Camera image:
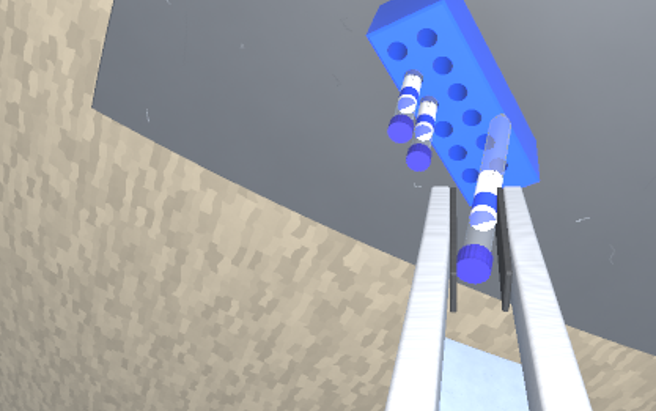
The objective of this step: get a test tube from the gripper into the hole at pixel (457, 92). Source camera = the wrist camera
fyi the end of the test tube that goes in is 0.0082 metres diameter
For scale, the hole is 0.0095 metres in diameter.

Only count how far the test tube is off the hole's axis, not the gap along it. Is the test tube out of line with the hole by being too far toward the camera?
Yes

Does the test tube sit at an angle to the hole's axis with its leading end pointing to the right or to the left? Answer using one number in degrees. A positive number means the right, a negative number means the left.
6

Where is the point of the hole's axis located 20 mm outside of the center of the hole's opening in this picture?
[455, 114]

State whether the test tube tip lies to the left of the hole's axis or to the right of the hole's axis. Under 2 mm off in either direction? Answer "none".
right

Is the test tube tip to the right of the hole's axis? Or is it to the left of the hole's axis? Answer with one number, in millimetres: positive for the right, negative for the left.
19.4

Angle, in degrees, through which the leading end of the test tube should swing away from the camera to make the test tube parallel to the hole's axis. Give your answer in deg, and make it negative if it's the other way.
0

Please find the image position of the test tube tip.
[502, 115]

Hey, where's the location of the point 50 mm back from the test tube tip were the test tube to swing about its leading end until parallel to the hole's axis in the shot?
[503, 195]

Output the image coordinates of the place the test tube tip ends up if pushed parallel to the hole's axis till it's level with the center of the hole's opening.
[501, 62]

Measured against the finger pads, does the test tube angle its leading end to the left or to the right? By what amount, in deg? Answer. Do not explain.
right, 10°

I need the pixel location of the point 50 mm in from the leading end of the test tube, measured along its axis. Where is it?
[487, 195]
